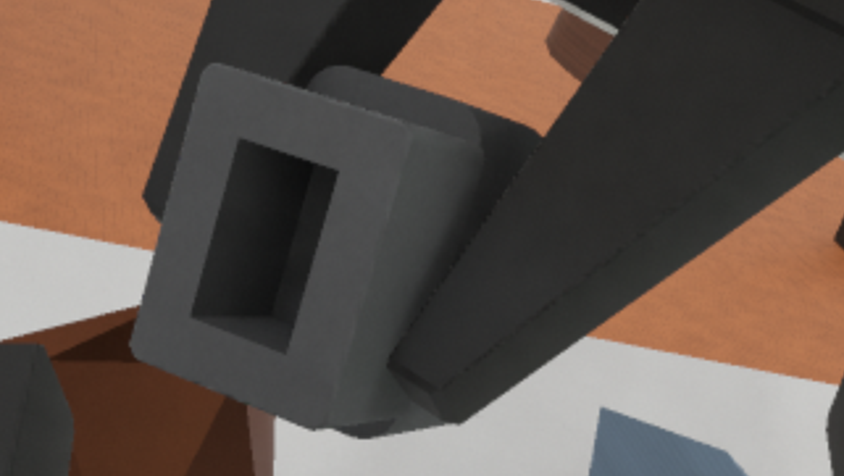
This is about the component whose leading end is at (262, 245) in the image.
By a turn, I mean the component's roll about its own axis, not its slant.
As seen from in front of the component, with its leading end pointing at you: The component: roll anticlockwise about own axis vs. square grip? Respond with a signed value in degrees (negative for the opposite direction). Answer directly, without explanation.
+12
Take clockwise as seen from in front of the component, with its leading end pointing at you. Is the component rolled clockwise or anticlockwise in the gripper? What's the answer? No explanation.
anticlockwise
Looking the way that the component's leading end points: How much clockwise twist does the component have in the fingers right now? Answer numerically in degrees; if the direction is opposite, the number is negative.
+12
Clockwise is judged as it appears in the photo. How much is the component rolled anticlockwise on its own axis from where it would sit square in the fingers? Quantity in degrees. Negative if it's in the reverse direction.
+12
